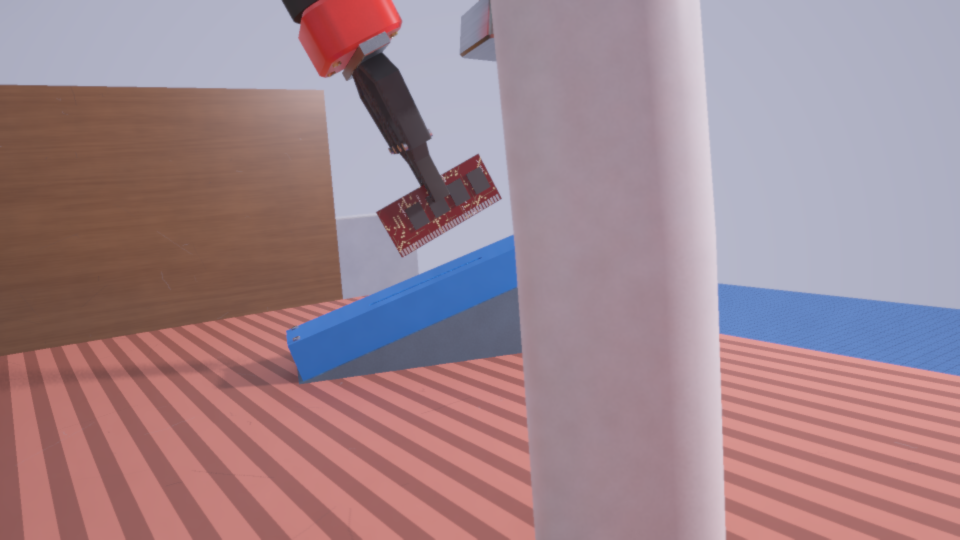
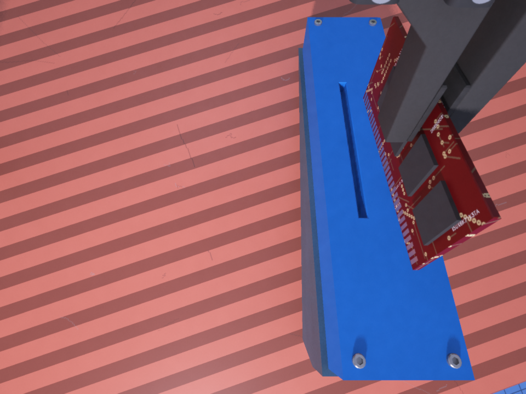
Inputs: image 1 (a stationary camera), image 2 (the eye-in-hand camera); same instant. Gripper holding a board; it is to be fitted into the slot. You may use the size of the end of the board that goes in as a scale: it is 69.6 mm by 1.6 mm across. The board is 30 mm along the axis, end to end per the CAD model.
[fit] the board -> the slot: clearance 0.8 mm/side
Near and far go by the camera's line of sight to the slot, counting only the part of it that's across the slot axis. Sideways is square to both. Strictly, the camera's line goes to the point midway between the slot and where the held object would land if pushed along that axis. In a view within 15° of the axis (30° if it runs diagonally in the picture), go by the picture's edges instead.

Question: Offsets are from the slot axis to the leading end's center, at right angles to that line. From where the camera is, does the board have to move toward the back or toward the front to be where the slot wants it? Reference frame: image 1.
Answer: front
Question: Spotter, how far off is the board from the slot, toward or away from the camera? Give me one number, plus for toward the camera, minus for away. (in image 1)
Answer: -5.6 mm
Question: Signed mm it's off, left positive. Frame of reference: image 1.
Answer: -25.4 mm
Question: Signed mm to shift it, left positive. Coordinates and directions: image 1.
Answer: 25.4 mm
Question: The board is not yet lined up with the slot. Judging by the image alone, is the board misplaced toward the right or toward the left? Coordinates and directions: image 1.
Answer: Toward the right
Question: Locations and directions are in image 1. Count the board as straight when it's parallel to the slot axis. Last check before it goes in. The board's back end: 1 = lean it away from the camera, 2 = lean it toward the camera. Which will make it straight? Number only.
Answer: 1
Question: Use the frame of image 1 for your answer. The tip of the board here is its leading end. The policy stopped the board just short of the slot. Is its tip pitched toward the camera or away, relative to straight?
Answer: Its tip is pitched away from the camera.
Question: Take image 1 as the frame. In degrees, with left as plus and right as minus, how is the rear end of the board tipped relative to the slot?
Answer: +8°
